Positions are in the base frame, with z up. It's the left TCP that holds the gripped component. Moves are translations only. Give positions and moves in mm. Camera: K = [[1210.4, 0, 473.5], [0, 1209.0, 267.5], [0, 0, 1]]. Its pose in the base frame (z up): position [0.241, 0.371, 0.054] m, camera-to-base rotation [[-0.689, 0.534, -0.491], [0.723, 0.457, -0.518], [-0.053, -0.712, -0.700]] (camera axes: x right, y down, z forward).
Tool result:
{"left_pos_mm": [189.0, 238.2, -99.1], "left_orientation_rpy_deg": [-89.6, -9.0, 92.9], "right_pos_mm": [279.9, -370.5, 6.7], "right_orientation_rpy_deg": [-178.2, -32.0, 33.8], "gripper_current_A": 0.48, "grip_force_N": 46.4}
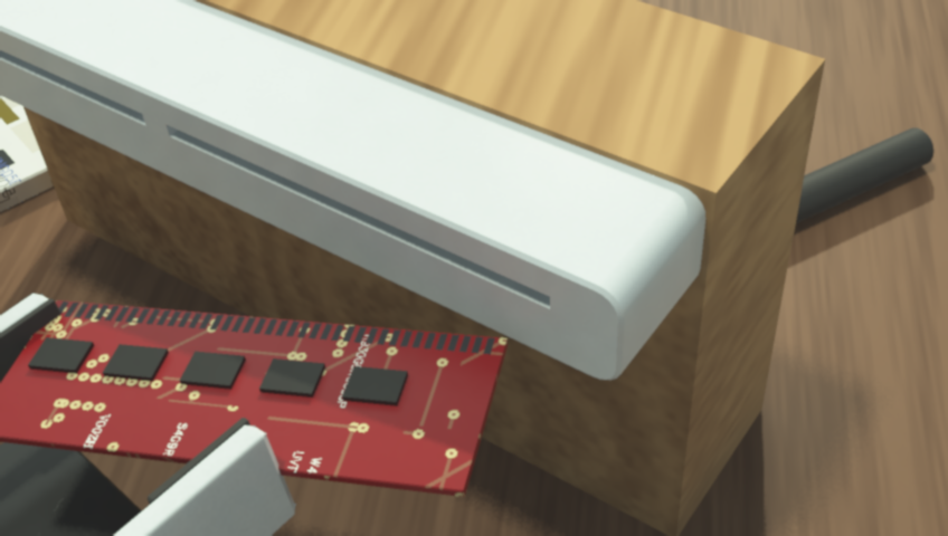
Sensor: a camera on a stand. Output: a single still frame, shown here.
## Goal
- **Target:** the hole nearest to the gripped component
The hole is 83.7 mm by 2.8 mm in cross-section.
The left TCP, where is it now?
[189.0, 238.2, -99.1]
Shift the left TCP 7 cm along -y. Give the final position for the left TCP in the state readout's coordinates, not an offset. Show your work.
Now at [189.0, 238.2, -99.1]
Move by [0.0, -70.0, 0.0]
x: 189.0 + 0.0 = 189.0
y: 238.2 - 70.0 = 168.2
z: -99.1 + 0.0 = -99.1
Answer: [189.0, 168.2, -99.1]
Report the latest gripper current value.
0.48 A
